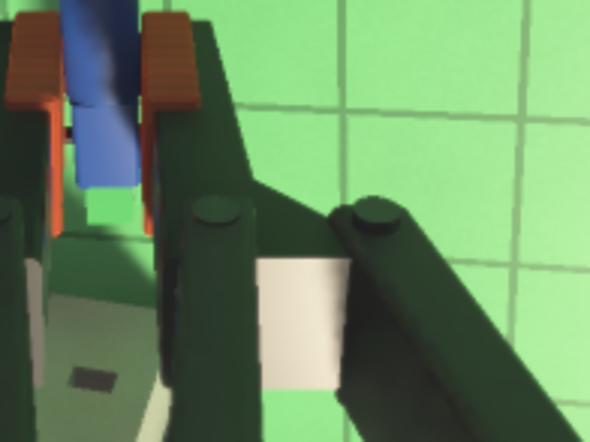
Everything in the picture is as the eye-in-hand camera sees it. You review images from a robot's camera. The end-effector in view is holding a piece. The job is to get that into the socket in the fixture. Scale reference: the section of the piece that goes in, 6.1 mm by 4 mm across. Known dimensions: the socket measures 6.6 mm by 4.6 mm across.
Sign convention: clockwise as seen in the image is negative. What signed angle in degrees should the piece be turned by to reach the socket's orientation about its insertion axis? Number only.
-13.9

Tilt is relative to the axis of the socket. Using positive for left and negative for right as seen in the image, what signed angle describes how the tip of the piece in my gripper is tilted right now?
-2.5°

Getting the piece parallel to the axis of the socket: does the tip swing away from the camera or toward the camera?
toward

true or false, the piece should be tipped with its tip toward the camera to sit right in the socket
true

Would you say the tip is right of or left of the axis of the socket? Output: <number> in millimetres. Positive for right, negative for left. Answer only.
2.5
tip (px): [110, 213]
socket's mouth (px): [92, 379]
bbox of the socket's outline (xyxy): [65, 365, 118, 393]
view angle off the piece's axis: 44.2°
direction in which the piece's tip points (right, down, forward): [0.04, 0.77, 0.63]
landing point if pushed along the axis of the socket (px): [110, 383]
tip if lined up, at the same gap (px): [91, 209]
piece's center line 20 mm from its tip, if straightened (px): [111, 81]
